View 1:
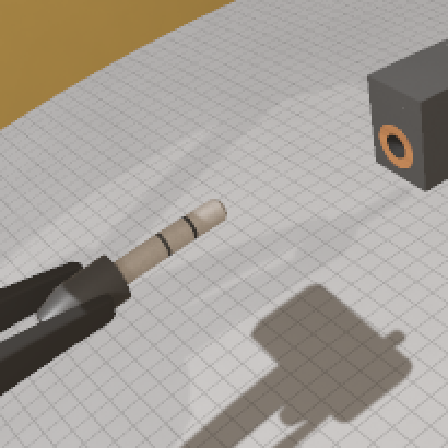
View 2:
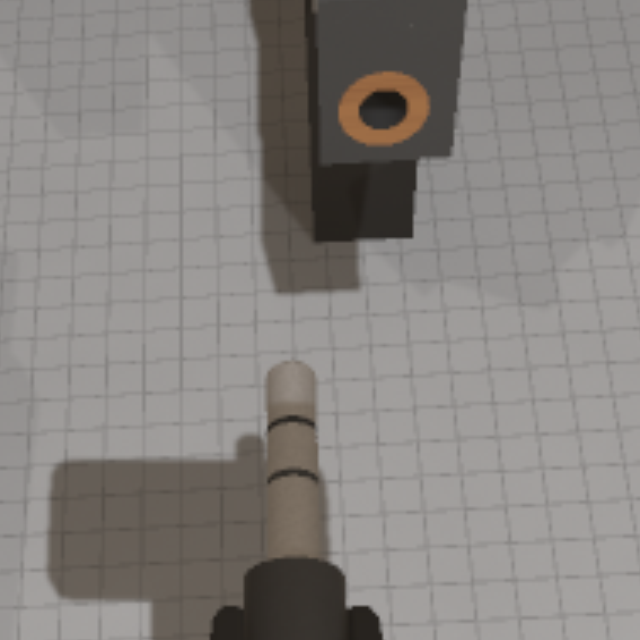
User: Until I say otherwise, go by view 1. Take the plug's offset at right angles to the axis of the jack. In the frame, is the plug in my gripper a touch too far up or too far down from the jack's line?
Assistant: up
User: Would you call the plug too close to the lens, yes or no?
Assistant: No
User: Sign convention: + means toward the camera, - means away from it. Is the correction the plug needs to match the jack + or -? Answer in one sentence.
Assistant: The correction is +.
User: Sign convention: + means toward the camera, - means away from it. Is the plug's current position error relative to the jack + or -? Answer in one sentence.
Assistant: The error is -.
